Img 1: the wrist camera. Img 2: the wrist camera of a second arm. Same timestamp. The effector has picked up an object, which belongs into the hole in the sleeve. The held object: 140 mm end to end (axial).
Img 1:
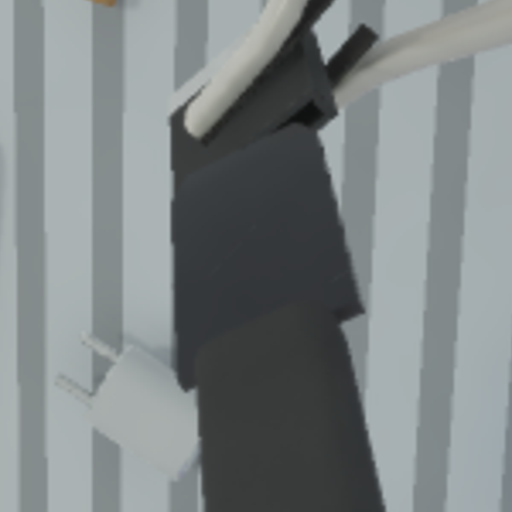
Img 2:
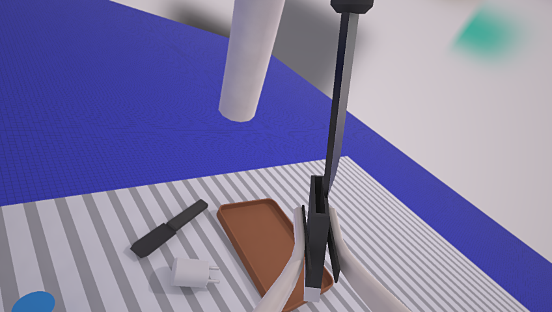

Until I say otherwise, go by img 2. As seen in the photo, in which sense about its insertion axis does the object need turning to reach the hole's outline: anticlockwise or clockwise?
anticlockwise

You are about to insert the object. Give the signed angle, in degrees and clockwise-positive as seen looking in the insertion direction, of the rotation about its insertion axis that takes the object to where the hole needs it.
-14°

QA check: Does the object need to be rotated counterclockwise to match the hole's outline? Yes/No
Yes

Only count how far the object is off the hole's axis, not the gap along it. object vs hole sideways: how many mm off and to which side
4 mm, right

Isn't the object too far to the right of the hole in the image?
Yes

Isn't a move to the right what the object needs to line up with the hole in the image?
No
